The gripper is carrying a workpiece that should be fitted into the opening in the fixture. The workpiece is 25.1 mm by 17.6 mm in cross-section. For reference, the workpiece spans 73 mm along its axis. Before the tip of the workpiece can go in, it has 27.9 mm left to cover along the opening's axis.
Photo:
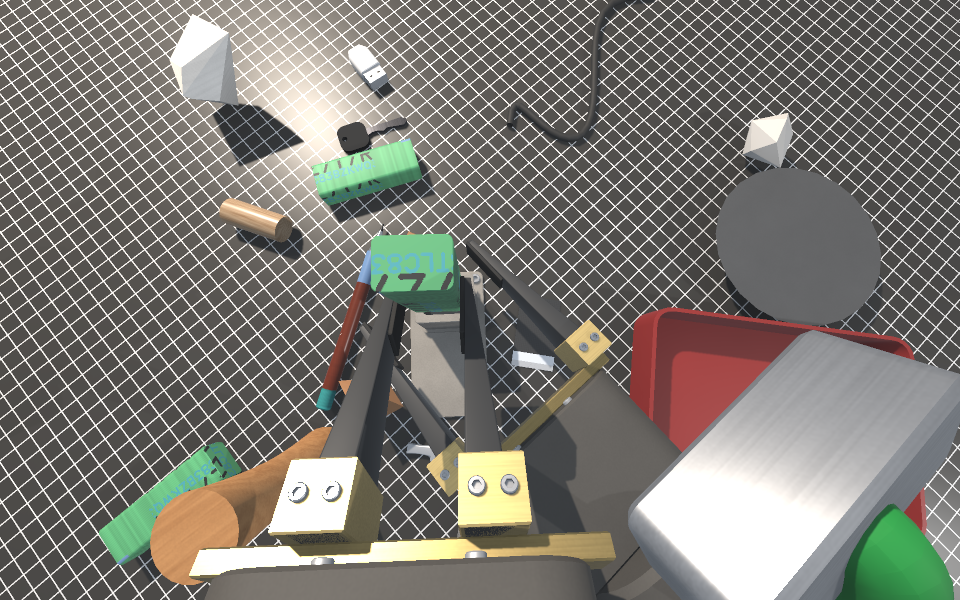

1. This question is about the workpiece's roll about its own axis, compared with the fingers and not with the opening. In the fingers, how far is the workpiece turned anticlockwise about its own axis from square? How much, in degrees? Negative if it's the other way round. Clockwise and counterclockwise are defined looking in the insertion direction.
0
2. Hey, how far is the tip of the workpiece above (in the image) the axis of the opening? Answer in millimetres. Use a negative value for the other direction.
-3
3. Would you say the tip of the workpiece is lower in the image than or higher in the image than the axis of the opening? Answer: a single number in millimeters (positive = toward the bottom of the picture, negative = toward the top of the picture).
3
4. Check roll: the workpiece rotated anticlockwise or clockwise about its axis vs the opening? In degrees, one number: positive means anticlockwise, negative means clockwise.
-1
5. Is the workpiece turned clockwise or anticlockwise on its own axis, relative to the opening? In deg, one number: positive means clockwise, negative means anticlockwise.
1
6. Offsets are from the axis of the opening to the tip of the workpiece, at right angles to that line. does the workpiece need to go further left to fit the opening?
no
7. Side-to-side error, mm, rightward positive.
-1 mm
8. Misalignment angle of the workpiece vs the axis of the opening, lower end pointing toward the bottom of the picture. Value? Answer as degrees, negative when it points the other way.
-3
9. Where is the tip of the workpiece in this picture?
(437, 294)
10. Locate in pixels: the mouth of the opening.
(444, 298)
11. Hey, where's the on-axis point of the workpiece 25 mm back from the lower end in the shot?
(431, 286)
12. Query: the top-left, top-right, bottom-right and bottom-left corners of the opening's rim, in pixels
(422, 284), (466, 282), (467, 313), (422, 315)
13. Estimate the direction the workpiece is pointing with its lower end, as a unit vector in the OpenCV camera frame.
[-0.01, 0.12, 0.99]
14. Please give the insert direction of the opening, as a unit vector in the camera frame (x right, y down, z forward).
[-0.01, 0.17, 0.99]
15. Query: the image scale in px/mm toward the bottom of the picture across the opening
1.7
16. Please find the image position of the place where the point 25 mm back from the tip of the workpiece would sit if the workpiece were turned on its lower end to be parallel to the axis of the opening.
(431, 283)
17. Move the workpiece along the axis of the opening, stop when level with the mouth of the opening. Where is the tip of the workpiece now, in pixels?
(442, 303)
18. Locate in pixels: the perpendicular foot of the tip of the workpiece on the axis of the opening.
(439, 288)
